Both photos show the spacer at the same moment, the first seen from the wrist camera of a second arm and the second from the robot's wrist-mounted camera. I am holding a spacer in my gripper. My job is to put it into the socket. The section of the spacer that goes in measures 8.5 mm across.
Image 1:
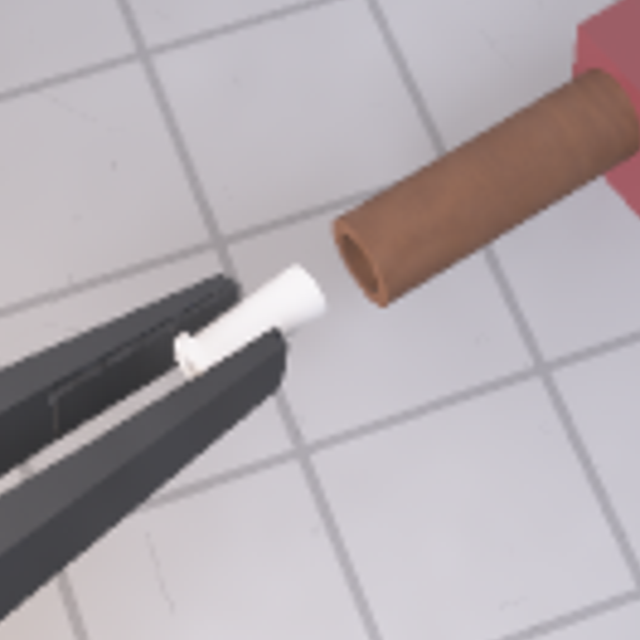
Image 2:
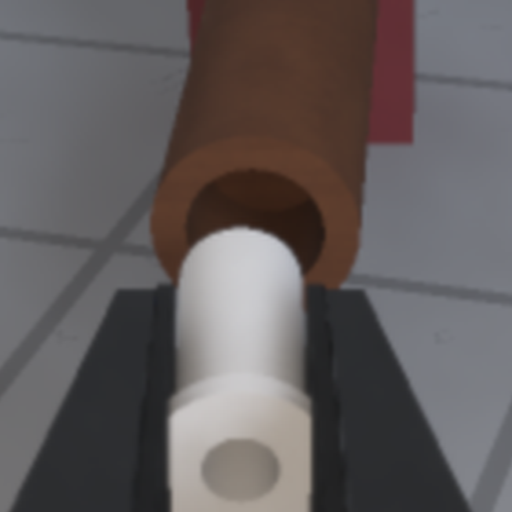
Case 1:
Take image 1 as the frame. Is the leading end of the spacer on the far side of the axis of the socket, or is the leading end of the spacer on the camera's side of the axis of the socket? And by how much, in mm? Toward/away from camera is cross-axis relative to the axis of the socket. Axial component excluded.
Camera's side, 0.9 mm
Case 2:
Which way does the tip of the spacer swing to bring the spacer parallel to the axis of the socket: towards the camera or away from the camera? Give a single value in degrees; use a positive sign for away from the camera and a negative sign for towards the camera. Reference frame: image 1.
-2.3
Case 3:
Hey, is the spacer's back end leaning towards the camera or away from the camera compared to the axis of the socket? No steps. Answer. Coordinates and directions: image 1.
Towards
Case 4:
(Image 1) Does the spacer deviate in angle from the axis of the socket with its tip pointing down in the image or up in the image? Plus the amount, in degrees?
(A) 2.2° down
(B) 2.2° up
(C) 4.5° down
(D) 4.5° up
D
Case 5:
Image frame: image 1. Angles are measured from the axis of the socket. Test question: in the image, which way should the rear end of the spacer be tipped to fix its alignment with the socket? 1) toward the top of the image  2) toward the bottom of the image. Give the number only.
1
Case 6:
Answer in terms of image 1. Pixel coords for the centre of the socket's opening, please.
[359, 263]
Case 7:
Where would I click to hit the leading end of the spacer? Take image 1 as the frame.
[309, 288]
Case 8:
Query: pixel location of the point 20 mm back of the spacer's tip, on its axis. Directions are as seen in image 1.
[206, 361]
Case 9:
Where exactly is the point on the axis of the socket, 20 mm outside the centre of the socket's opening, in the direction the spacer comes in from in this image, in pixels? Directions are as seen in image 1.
[252, 327]
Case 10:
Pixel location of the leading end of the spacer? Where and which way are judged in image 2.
[240, 282]
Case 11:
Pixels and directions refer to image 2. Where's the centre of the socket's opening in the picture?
[255, 231]
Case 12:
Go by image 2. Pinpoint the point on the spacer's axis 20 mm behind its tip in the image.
[240, 446]
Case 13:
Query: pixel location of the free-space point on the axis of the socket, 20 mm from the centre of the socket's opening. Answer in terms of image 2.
[230, 378]
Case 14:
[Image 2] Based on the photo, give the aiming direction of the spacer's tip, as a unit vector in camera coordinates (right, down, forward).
[0.00, -0.54, 0.84]
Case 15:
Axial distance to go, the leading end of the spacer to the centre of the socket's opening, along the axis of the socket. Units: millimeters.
9.3 mm
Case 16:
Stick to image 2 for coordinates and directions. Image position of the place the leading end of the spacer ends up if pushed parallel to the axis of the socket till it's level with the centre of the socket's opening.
[251, 218]
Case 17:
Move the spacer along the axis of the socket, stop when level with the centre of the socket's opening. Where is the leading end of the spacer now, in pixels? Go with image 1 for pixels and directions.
[358, 258]
